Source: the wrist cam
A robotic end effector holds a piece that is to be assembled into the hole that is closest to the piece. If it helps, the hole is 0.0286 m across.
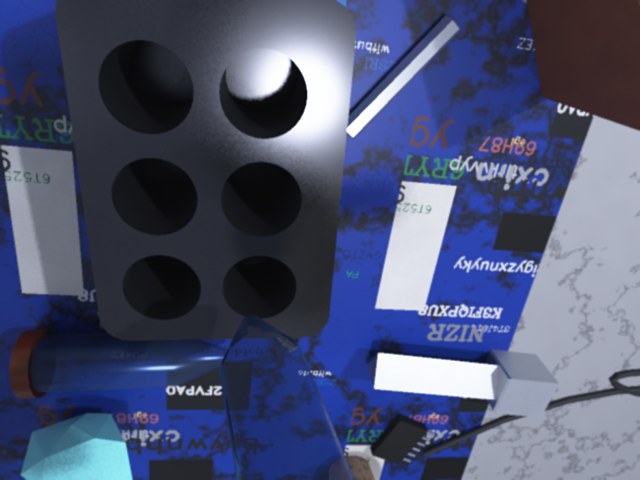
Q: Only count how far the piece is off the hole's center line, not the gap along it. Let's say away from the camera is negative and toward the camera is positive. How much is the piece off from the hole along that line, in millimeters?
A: -0.9 mm

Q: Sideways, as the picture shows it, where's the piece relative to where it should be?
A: Too far left

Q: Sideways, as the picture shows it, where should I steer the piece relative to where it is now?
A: Further right

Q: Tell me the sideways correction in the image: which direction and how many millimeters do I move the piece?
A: Right, 3.6 mm

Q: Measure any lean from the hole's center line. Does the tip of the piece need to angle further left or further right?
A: Further right
